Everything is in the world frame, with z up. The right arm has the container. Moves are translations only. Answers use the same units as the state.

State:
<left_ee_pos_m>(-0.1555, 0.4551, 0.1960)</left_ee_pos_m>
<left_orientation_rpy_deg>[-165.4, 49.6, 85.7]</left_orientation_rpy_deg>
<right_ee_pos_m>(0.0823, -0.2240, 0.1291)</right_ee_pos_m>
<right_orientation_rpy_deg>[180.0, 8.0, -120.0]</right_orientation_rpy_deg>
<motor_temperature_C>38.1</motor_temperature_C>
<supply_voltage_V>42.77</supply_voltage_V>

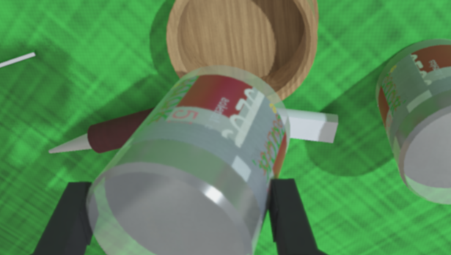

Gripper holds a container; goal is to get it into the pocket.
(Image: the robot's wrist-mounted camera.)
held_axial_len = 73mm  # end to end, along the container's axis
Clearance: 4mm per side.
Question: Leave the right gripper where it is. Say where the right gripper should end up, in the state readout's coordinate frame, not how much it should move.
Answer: (0.0823, -0.2240, 0.1291)
